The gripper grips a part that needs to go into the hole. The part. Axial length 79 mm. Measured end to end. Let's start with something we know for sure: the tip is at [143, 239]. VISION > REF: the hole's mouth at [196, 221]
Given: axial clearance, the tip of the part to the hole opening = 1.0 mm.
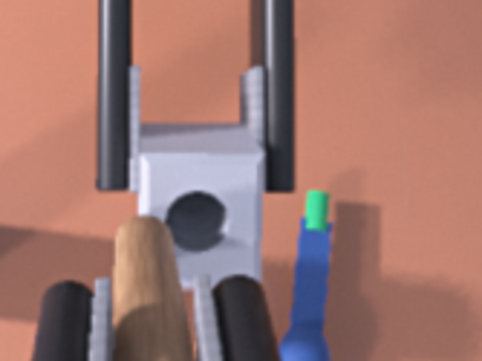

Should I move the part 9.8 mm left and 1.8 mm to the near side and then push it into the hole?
Not yet. That move goes the wrong way. Move the part 9.8 mm right and 1.8 mm to the near side. Then guide it straight in.
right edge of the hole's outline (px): [228, 218]
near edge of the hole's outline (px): [193, 191]
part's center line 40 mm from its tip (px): [152, 344]
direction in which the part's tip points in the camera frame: [-0.03, -0.10, 0.99]
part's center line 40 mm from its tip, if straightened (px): [145, 353]
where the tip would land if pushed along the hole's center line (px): [143, 237]
